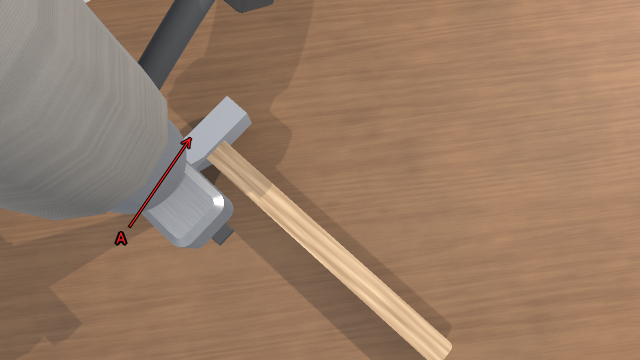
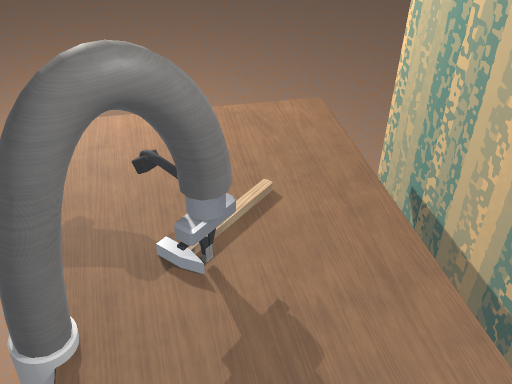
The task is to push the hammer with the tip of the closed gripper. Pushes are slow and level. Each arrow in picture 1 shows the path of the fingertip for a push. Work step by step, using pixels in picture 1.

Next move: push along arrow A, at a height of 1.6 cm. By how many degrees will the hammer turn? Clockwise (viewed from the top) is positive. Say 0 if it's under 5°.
Center of mass: (226, 155)
Path: (129, 226) to (189, 138)
Looking along the push, its line passes 3.2 cm left of the center of mass.
Pushing on the left turns it clockwise.
Answer: 23
